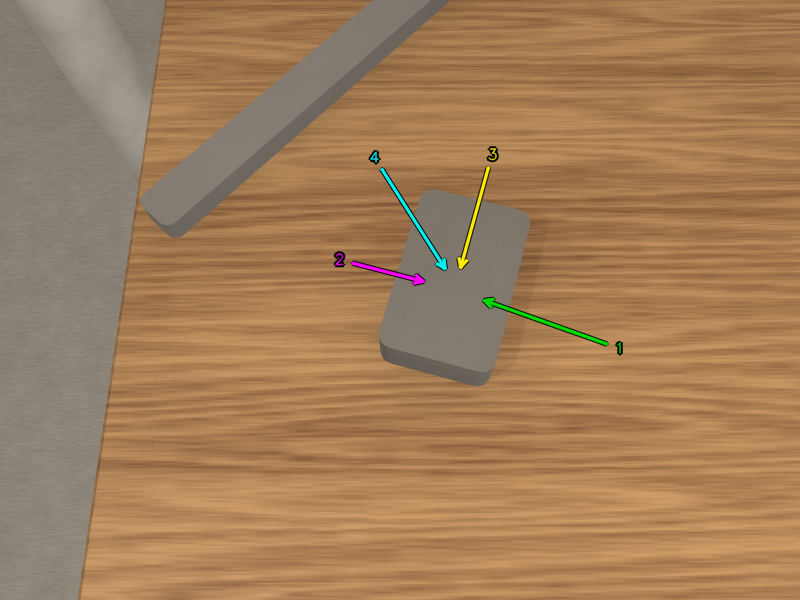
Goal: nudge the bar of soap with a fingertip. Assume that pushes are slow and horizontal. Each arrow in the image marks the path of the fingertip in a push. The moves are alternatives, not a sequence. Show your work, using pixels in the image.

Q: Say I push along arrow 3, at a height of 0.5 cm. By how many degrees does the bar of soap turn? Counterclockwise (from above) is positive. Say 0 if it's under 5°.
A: Center of mass: (454, 286)
Path: (488, 167) to (460, 267)
The line of the push goes through the center of mass.
That leaves almost no lever to turn it.
Answer: 0

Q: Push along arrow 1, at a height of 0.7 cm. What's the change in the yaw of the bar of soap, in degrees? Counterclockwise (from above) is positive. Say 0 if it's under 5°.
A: Center of mass: (454, 286)
Path: (606, 343) to (484, 300)
The line of the push goes through the center of mass.
That leaves almost no lever to turn it.
Answer: 0
